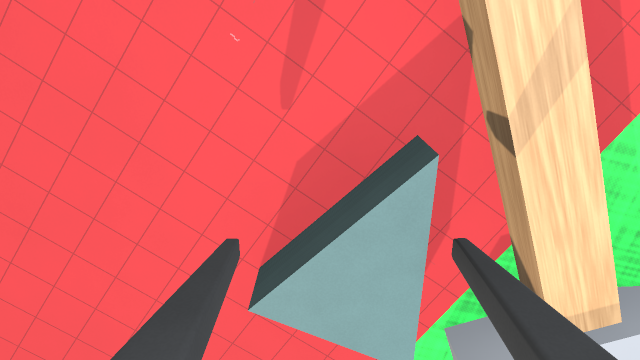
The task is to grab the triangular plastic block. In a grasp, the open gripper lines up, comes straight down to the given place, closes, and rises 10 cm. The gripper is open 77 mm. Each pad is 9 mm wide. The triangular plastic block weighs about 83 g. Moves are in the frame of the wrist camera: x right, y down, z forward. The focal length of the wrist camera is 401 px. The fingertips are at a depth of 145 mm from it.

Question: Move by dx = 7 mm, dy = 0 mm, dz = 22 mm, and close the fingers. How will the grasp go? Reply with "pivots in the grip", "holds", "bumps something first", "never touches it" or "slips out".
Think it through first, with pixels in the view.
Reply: Open fingertips: (267, 238) and (451, 238)
Their height above the table: 9 mm
Way in: clear.
The fingers overlap it by 22 mm from their tips.
Width at the pads: 45 mm
Once gripped, the pads press on it about 25° from head-on.
Weight: about 83 g
Center of mass: (360, 264), 9 mm horizontally from the middle of where it's gripped
The pads can hold that.
Answer: holds

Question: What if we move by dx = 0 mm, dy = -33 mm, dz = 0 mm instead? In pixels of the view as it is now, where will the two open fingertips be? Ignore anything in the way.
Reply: (239, 155) and (452, 154)
